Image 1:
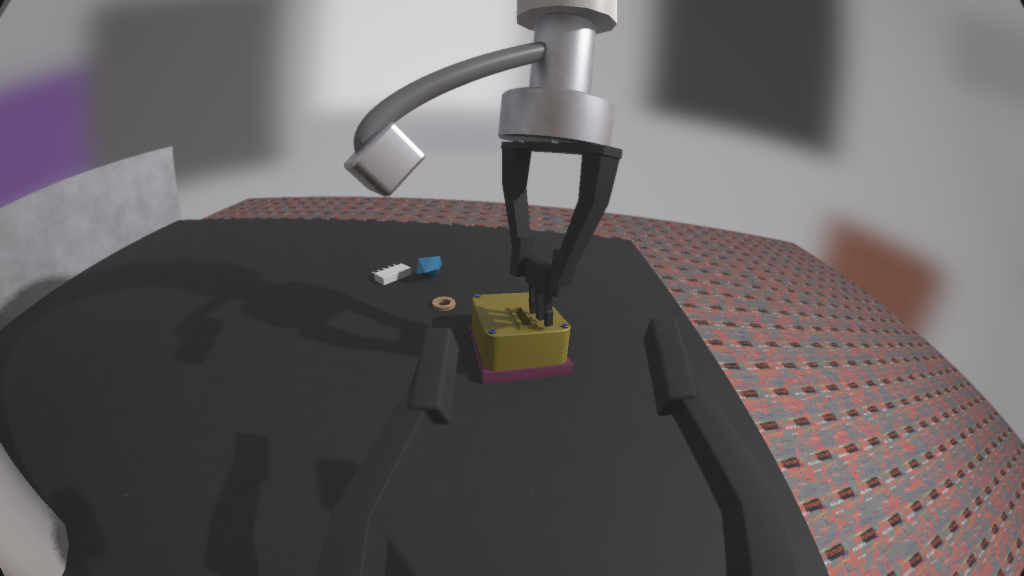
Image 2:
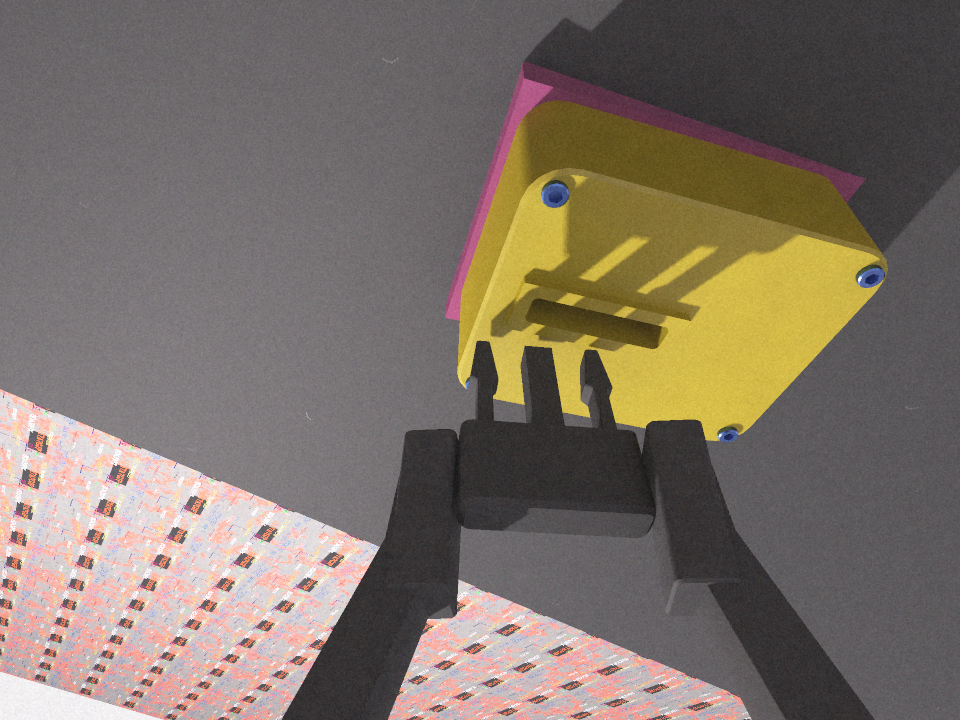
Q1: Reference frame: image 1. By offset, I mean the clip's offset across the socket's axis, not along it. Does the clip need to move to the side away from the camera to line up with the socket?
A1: Yes
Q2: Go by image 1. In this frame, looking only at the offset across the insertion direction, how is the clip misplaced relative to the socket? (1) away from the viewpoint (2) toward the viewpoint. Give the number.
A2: 2
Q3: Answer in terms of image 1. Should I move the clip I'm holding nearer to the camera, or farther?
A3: I should move it farther.
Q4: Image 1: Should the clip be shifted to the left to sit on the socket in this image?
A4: Yes
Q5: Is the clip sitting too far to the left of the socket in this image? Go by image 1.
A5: No
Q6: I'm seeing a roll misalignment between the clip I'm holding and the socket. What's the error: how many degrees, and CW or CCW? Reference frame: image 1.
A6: 9° CCW
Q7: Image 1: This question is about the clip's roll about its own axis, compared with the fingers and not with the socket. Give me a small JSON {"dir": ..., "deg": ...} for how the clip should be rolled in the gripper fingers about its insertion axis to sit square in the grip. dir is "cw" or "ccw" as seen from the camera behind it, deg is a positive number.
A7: {"dir": "ccw", "deg": 12}
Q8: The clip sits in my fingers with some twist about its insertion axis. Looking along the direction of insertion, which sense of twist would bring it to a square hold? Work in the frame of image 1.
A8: Counterclockwise
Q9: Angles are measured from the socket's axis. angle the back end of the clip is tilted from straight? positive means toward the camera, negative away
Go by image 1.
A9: +2°
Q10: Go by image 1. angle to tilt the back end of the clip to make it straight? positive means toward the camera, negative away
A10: -2°
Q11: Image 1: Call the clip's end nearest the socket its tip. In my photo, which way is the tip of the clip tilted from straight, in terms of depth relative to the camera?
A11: Away from the camera
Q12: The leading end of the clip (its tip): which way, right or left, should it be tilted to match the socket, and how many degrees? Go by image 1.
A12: Left, 5°
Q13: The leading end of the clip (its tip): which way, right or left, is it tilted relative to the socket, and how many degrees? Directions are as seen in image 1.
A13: Right, 5°
